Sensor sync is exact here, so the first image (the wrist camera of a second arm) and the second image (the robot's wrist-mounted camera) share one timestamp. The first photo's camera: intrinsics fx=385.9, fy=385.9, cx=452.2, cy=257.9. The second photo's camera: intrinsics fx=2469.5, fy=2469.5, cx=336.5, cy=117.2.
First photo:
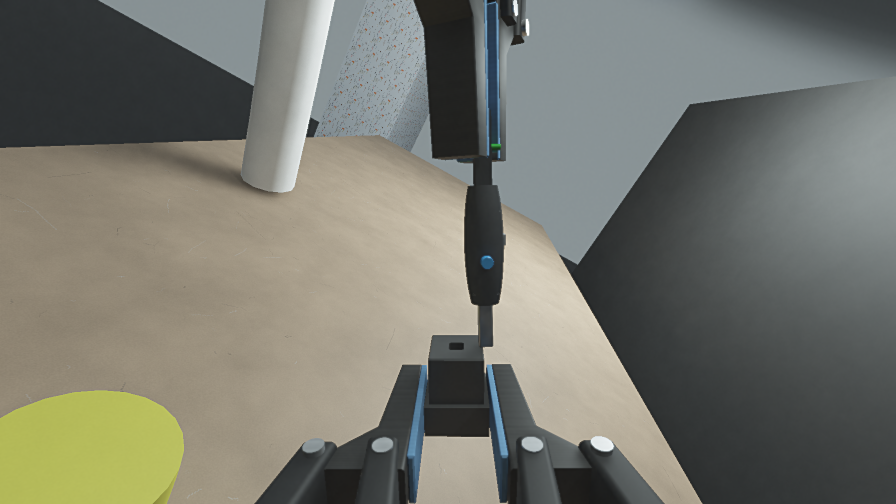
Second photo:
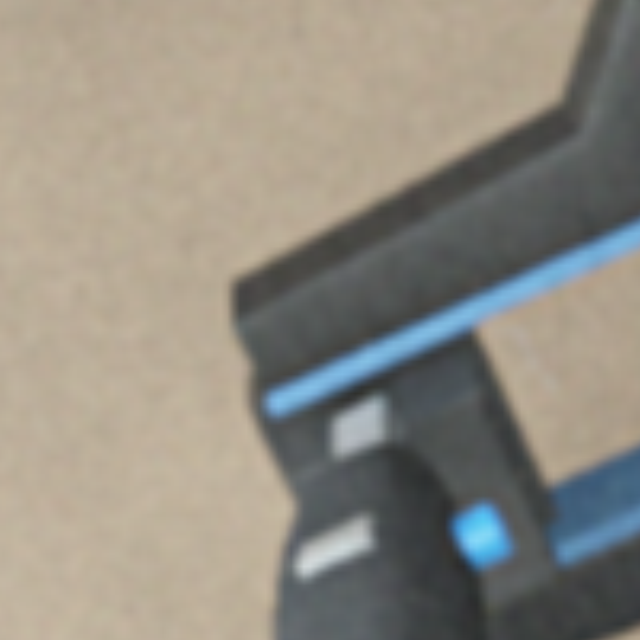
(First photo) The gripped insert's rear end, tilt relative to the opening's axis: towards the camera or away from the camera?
Away
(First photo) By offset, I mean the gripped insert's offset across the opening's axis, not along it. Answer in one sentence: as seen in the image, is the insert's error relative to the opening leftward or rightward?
Its error is rightward.
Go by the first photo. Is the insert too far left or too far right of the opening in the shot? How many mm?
Right, 8.7 mm
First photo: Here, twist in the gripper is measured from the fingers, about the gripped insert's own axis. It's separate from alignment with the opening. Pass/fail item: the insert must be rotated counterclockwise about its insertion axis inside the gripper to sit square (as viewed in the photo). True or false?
False
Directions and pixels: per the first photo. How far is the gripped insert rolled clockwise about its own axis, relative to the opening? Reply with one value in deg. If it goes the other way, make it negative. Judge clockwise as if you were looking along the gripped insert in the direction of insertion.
-3.3
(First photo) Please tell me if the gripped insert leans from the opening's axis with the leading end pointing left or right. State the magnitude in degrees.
Right, 1.5 deg
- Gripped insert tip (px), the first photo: (485, 344)
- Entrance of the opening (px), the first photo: (456, 346)
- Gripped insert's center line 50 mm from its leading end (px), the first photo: (482, 172)
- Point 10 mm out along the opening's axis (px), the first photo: (456, 314)
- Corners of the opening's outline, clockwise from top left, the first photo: (448, 342), (464, 342), (464, 349), (448, 349)
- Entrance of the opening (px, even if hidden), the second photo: (425, 530)
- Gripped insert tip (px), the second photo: (372, 430)
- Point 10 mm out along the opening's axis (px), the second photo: (439, 582)
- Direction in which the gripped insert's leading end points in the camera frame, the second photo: [0.00, -0.25, 0.97]
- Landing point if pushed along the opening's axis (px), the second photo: (372, 429)
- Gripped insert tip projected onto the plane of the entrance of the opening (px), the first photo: (485, 345)
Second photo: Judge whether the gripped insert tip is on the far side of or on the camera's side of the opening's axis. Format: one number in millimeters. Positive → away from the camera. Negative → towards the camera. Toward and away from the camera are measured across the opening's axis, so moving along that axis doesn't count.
-8.5
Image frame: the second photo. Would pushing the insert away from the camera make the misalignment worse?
No
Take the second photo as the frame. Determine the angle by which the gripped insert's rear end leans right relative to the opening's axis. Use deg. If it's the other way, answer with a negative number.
-4.4
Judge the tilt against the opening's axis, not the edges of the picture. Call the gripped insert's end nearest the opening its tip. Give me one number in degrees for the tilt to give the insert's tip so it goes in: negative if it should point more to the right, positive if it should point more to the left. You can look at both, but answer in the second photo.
+4.4°
